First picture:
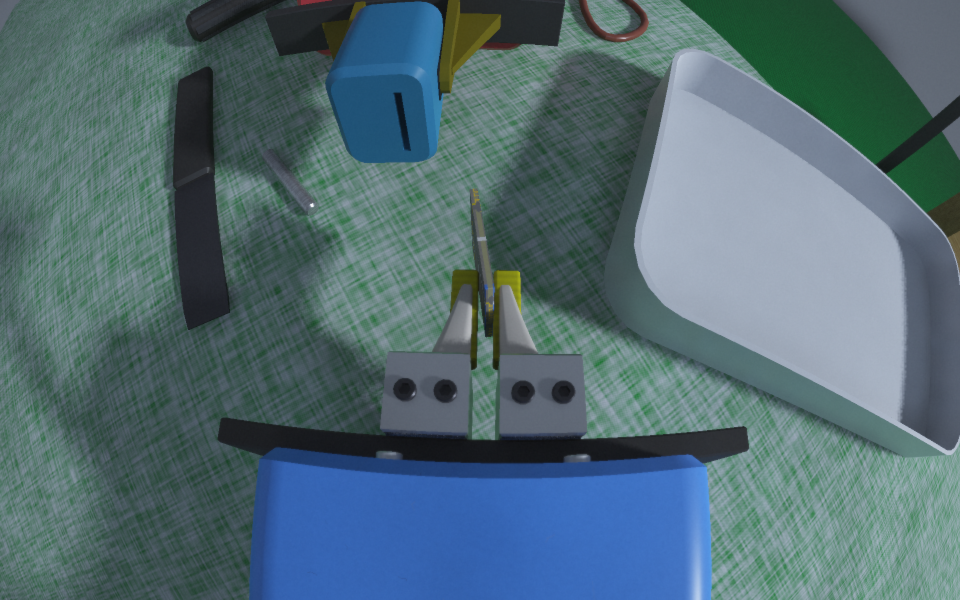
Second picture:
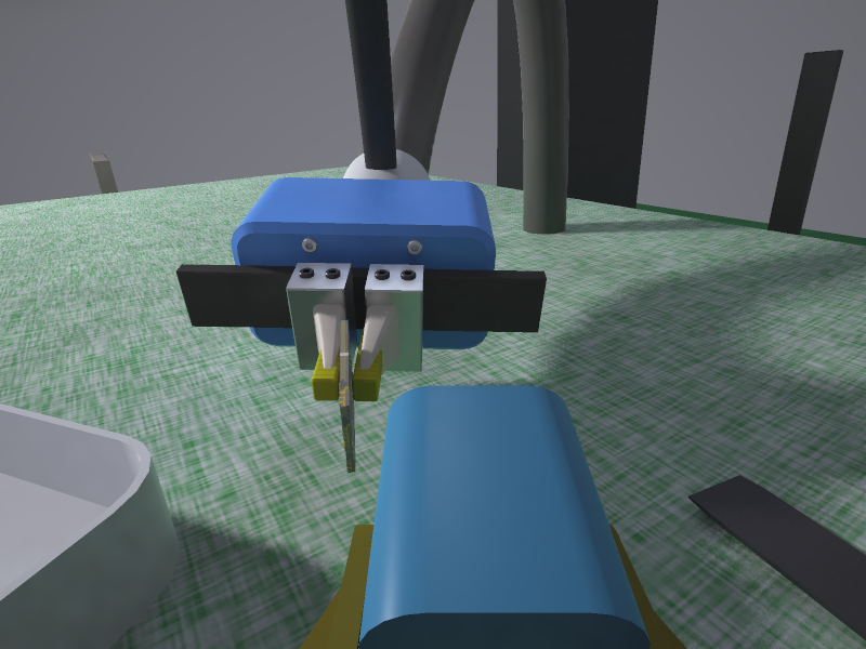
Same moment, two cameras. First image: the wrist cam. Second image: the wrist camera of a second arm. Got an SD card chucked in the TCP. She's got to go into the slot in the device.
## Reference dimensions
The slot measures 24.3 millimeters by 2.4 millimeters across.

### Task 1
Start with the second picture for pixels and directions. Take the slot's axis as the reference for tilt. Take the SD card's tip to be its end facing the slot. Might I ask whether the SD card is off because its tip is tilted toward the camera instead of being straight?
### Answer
No
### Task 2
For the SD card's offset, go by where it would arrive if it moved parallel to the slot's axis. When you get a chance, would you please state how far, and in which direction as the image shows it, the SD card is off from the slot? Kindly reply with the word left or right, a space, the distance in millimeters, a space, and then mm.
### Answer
left 19.9 mm
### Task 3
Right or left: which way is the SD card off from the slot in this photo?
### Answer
It's off to the left.
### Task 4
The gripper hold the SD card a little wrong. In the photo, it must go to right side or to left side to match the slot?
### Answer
Right side
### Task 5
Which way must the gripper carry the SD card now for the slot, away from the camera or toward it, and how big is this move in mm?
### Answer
Toward the camera, 17.2 mm.
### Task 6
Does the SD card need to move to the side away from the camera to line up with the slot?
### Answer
No
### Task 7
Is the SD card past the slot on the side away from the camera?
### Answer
Yes
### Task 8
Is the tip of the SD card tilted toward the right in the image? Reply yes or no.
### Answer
yes
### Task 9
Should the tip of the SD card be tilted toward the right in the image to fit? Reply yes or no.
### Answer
no
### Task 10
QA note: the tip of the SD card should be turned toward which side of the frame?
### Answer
Left
